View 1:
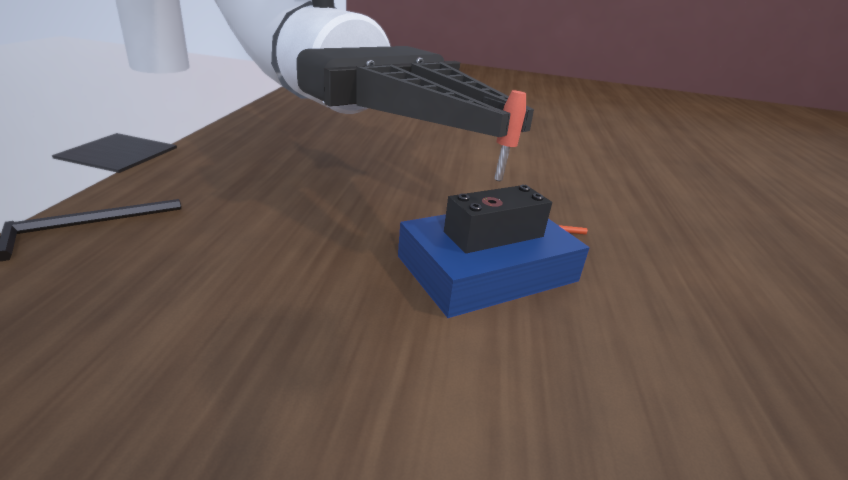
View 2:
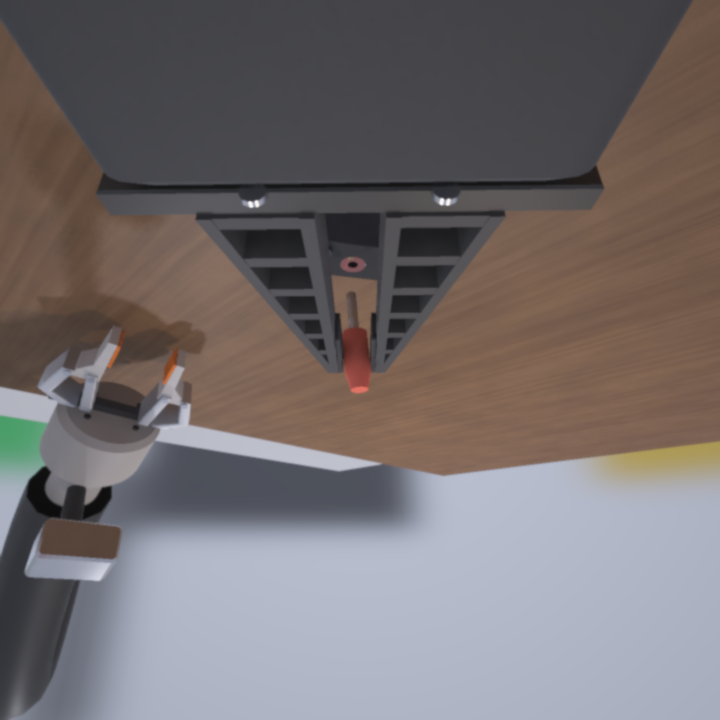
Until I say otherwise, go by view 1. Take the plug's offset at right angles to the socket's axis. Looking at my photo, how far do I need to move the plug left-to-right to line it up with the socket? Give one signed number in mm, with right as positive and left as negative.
-0.9 mm
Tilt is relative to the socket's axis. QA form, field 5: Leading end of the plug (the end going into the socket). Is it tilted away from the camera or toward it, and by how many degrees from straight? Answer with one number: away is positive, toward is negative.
-4°
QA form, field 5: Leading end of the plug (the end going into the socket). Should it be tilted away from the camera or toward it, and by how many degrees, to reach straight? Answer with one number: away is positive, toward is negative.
4°
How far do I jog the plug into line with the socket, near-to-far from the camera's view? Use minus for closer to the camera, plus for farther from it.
+1.8 mm
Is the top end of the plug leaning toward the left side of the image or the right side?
Right side
